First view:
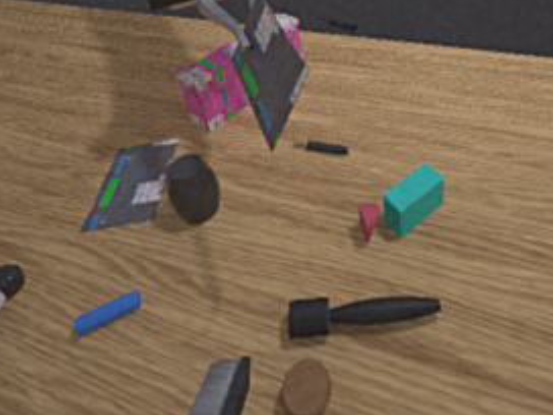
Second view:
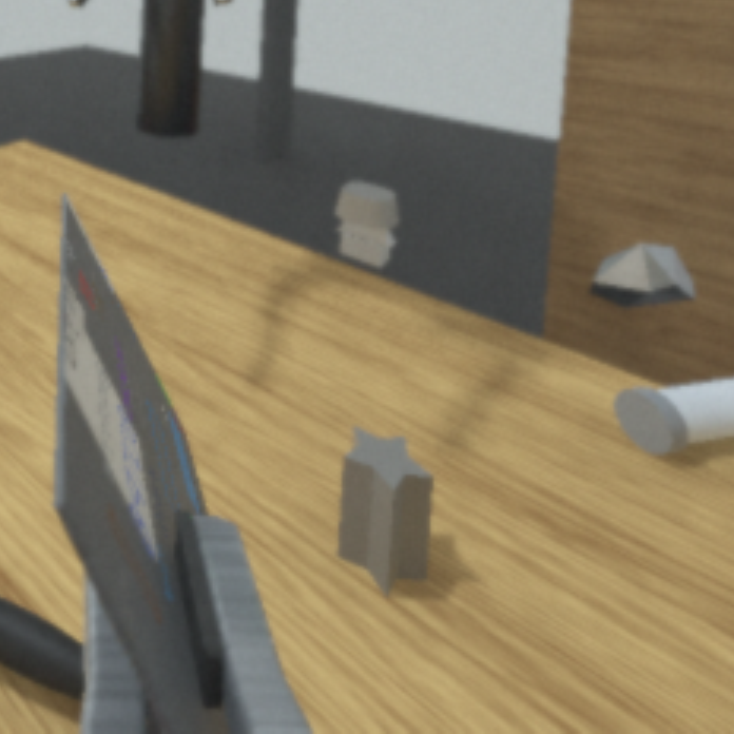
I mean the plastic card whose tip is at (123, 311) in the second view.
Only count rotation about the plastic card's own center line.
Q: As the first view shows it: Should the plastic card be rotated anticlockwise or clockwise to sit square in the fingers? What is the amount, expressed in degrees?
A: 29° anticlockwise
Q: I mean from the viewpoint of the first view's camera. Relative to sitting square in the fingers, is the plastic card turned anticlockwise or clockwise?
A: Clockwise
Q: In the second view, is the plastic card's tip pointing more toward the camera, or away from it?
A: Away
